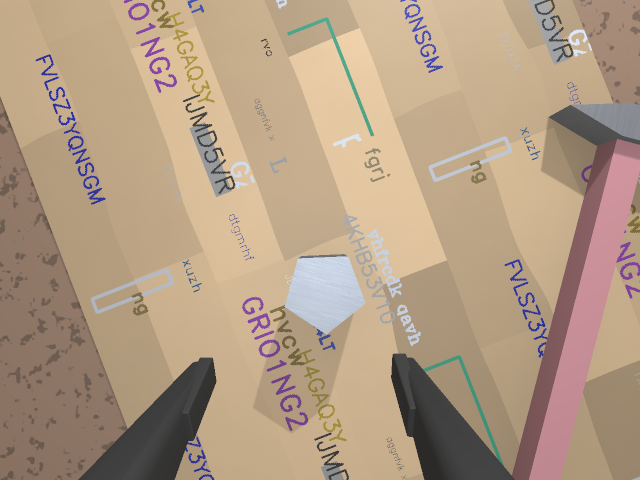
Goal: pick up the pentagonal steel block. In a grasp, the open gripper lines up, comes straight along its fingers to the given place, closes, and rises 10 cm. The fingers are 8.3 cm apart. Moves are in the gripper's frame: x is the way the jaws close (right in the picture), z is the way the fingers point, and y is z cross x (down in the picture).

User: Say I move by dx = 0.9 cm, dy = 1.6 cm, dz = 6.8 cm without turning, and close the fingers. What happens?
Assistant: It slips out as the fingers close.

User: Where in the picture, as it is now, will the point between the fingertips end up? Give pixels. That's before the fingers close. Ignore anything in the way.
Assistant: [322, 318]

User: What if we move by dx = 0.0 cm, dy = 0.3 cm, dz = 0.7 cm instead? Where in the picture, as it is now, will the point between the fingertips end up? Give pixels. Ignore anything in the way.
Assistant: [304, 363]

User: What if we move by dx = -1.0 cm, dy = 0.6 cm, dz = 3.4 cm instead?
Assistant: [287, 336]
